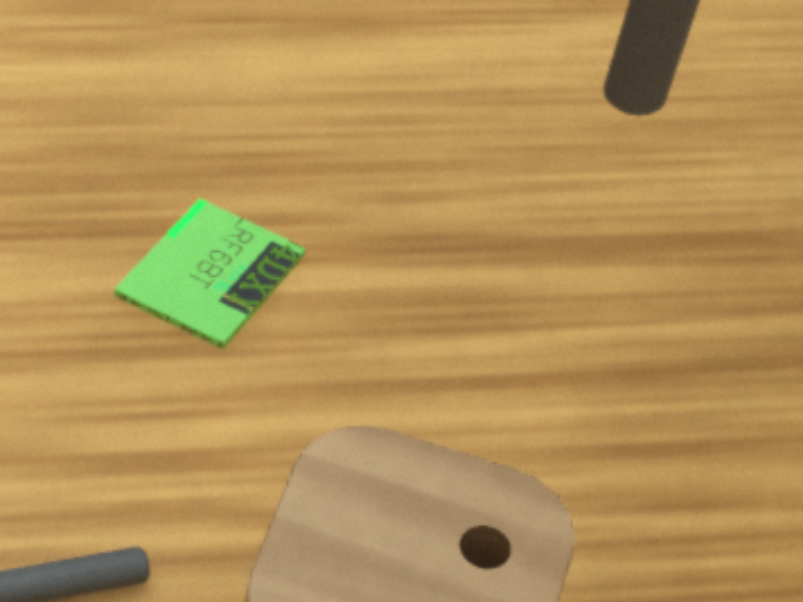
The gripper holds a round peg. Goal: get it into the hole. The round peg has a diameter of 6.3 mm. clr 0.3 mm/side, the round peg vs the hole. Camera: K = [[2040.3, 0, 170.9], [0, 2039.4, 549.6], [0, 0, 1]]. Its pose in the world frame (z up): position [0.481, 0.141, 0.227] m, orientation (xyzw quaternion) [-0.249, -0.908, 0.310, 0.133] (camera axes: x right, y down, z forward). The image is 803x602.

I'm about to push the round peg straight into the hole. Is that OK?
Yes. It's lined up and straight, so slide it straight in.

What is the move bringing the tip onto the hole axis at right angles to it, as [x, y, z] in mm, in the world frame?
[0.1, -0.1, 0.0]

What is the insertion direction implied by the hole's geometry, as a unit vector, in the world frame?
[-0.09, -0.07, -0.99]

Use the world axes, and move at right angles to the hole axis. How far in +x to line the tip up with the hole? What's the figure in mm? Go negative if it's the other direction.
+0.1
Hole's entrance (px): [485, 547]
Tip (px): [632, 98]
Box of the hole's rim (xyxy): [459, 525, 510, 569]
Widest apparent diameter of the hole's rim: 52 px
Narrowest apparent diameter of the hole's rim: 42 px
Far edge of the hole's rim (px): [491, 527]
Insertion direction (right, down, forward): [-0.05, 0.54, 0.84]
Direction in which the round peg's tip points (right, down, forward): [-0.04, 0.54, 0.84]
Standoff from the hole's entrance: 83.2 mm
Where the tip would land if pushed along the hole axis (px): [486, 547]
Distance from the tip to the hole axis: 0.1 mm
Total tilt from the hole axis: 0.2°
